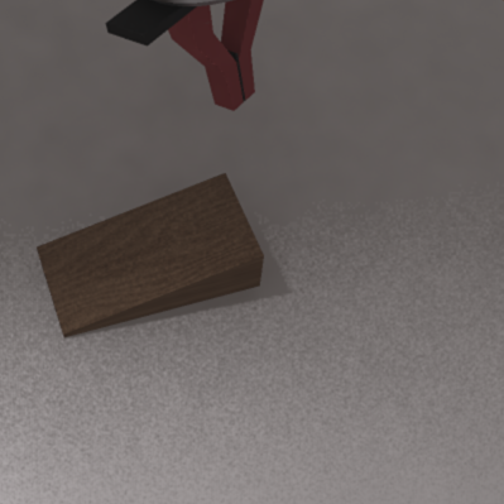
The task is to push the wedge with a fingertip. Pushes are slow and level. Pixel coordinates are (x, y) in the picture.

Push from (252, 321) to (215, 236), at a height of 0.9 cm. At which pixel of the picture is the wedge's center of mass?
(172, 251)

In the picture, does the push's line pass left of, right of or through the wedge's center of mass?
Right of it

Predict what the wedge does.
It slides, and turns counterclockwise by about 35° (seen from above).
